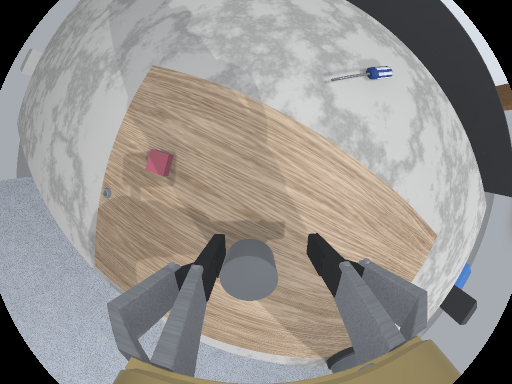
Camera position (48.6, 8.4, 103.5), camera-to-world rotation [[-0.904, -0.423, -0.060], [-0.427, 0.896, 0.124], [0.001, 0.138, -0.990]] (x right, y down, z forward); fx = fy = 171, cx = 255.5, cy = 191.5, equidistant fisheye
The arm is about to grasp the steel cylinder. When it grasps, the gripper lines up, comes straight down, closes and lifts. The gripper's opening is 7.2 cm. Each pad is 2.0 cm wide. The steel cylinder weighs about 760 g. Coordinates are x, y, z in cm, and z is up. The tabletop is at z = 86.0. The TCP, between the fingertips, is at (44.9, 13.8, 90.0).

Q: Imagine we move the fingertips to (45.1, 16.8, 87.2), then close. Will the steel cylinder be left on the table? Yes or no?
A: No
